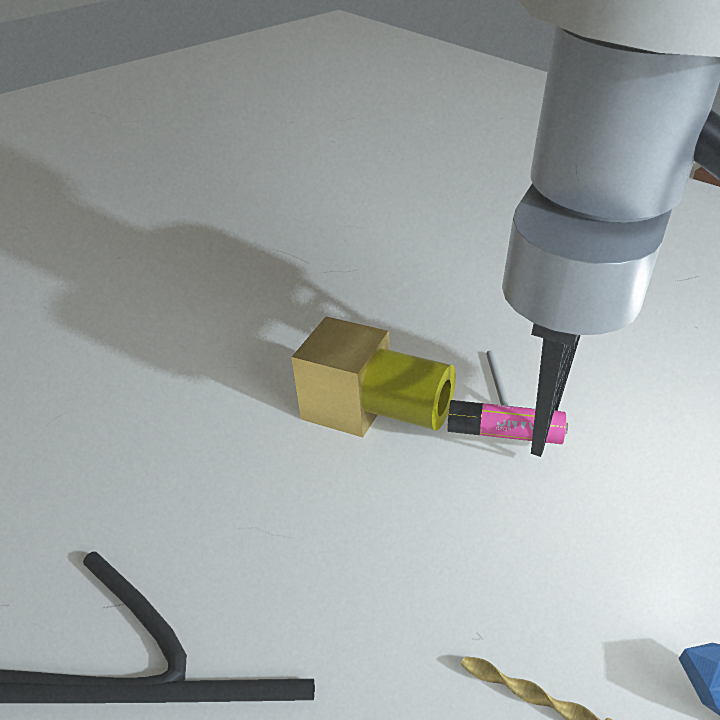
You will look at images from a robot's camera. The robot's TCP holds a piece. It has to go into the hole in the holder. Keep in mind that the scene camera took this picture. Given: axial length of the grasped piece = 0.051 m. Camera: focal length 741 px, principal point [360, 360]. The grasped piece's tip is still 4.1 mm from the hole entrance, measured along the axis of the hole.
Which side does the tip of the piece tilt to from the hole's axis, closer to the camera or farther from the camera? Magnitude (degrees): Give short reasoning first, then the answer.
If it were straight, the piece would be seen about 76° from end-on
It's seen about 88° from end-on
Its back end leans 88 - 76 = 12° farther from the camera, so its tip points closer to the camera
=> closer, 12 deg
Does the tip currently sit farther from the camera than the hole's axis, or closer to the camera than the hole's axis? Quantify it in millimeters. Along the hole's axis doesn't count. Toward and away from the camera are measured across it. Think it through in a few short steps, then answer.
Tip at [448, 415], hole at [444, 397]
Gap along the axis ≈ 4.1 mm
Pushed straight in, it lands at [439, 413]
Its miss has a component of 0.4 px closer to the camera
Scale that way ≈ 0.58 px/mm
Offset = 0.4 / 0.58 = 0.7 mm
=> closer, 0.7 mm
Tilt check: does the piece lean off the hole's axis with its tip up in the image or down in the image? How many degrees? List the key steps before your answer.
Tip at [448, 415]
50 mm back along its center line: [564, 428]
If it were straight, that would be at [561, 445]
The difference has a component of 17.9 px up in the image
At about 2.35 px/mm, that's 17.9 / 2.35 = 7.6 mm
Its back end leans asin(7.6 / 50) = 9° that way, so its tip points down in the image
=> down, 9 deg
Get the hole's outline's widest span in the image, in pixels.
38 px
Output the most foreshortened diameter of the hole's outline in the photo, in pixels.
10 px
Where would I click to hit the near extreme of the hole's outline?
[439, 396]
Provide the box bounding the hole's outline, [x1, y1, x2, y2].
[437, 379, 450, 416]
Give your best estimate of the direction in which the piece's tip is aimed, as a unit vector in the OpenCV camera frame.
[-0.98, -0.10, 0.17]
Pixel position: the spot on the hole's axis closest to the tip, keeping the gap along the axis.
[453, 400]
